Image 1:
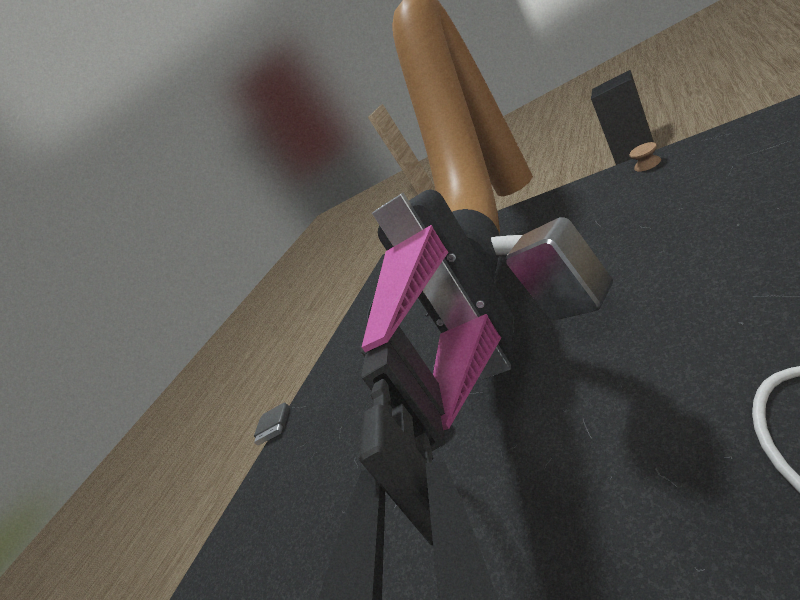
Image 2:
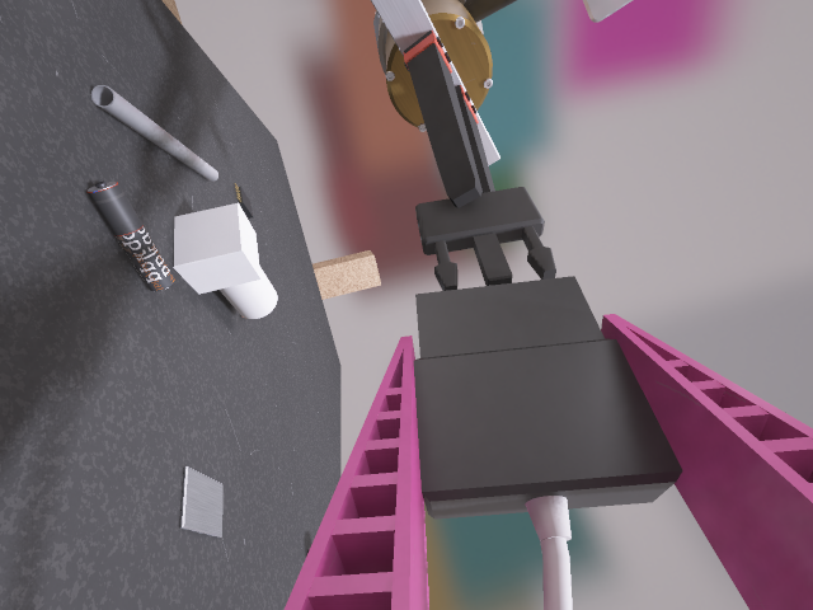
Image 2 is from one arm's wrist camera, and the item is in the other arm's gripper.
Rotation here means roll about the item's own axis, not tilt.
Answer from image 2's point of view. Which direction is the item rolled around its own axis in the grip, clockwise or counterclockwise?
clockwise

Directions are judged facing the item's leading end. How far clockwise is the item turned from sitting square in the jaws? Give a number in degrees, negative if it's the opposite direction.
26

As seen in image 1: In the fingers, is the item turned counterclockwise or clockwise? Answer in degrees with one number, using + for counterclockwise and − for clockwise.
26
